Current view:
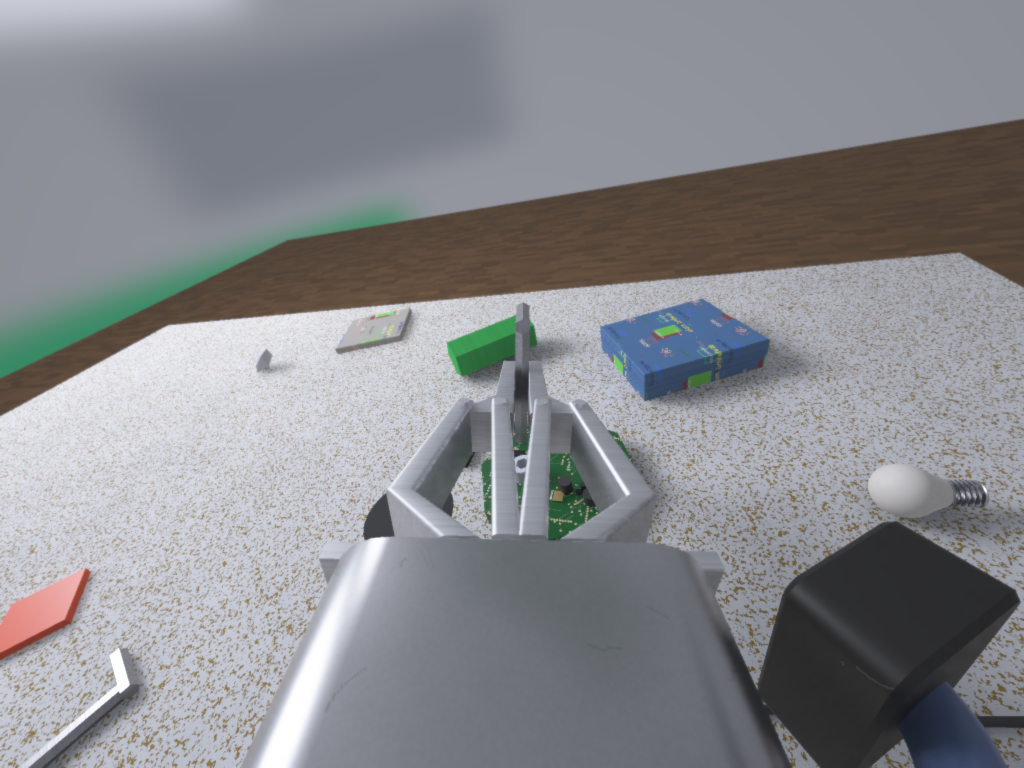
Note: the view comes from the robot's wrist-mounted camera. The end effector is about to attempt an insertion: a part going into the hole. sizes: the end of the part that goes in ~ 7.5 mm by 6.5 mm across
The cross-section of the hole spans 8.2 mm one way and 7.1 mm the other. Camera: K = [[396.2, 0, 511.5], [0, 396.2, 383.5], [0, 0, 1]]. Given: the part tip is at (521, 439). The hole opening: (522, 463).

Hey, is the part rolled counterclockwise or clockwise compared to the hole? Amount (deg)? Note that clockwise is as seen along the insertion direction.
counterclockwise, 15°
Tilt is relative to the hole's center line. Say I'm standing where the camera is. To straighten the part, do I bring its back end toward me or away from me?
Toward
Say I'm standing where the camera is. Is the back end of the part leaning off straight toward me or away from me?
Away
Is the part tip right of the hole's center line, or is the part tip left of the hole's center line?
right
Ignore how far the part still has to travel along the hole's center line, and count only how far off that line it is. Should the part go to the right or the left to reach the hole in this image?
The left
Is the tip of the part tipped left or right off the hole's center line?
left
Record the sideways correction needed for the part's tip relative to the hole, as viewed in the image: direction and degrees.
Right, 12°
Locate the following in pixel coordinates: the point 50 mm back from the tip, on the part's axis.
(522, 356)
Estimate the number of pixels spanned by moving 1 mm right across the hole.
1.7
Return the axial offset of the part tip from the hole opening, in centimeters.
1.8 cm
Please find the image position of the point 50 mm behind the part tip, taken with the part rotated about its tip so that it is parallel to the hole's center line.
(501, 364)
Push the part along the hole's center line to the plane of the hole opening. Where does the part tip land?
(526, 462)
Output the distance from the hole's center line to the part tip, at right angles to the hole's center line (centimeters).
0.3 cm
